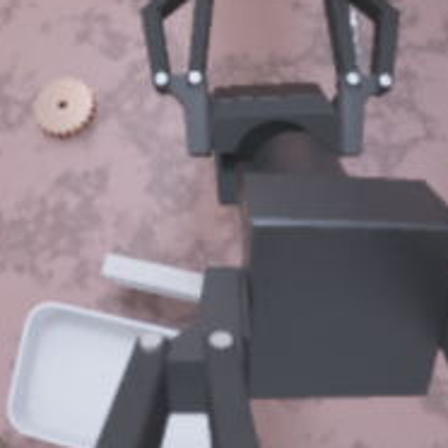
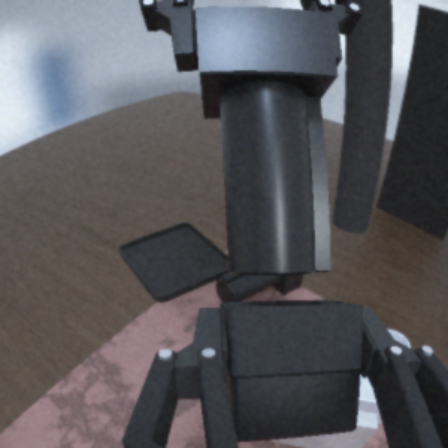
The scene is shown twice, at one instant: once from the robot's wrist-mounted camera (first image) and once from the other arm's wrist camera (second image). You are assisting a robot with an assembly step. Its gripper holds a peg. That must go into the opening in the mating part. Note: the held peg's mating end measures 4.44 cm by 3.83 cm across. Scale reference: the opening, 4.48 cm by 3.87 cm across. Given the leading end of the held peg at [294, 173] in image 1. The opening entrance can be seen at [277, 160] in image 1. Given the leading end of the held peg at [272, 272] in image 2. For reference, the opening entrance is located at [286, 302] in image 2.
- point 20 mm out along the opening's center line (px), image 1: [282, 178]
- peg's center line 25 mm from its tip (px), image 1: [303, 193]
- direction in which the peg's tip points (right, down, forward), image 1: [0.00, -0.59, 0.81]
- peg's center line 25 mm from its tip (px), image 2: [270, 216]
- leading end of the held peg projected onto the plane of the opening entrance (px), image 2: [272, 303]
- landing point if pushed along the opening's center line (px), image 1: [291, 161]
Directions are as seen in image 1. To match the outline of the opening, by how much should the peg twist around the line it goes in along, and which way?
Anticlockwise, 4°.
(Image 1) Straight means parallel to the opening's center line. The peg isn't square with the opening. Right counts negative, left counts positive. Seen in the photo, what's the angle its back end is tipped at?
-2°
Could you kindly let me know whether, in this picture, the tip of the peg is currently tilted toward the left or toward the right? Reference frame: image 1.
The tip is tilted toward the left.
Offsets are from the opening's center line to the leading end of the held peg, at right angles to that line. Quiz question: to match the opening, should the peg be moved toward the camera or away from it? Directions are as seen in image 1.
Toward it
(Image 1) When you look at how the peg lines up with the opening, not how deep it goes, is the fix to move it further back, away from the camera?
No
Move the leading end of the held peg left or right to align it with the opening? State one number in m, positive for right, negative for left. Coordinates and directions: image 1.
-0.0057
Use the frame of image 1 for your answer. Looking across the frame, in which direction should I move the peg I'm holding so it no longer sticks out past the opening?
To the left.
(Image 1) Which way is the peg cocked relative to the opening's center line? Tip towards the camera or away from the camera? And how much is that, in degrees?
5° away
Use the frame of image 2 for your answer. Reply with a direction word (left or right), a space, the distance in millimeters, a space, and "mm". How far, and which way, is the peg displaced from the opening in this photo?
left 6.2 mm
